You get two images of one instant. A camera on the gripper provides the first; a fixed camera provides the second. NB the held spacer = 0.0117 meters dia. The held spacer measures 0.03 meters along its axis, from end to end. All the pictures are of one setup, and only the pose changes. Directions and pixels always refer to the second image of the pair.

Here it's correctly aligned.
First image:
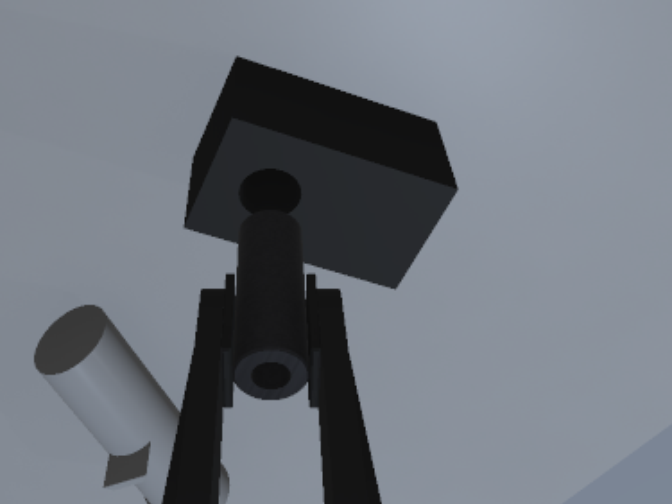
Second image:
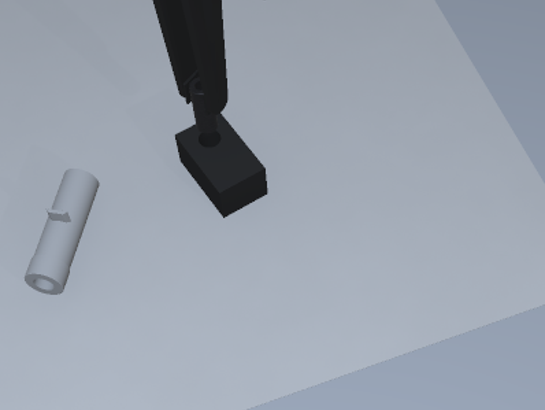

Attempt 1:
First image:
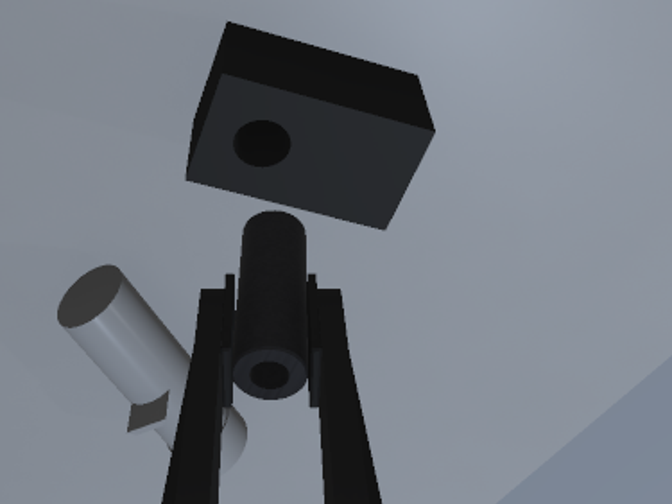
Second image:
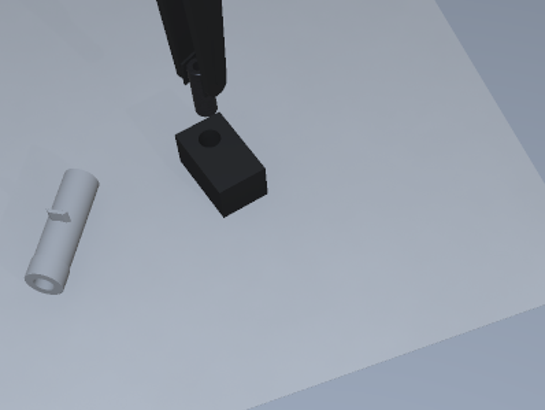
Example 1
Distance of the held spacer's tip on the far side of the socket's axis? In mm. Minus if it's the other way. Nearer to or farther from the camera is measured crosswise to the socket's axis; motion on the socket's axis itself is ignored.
-2
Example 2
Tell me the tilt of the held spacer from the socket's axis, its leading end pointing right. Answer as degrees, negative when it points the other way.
1
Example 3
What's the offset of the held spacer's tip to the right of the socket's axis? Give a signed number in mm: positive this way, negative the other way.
1
